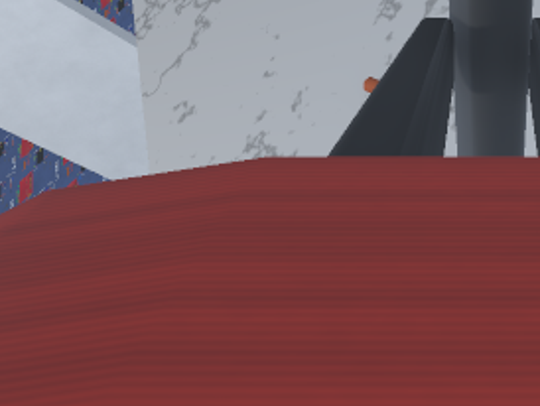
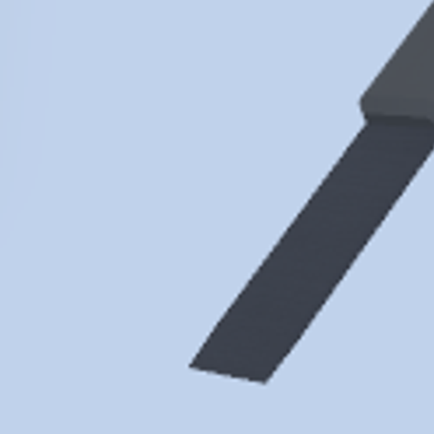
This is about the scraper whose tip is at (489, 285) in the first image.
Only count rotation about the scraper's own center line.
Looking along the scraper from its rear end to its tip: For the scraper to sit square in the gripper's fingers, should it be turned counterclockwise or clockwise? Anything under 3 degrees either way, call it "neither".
Clockwise
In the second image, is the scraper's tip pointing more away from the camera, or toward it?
Toward
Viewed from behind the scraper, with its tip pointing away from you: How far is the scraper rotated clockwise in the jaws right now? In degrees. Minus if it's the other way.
-17
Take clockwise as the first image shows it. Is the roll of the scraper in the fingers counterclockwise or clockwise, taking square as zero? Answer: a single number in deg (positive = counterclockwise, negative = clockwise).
17
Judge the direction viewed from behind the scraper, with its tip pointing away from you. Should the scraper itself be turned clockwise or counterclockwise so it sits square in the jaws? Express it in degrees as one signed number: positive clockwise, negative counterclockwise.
17
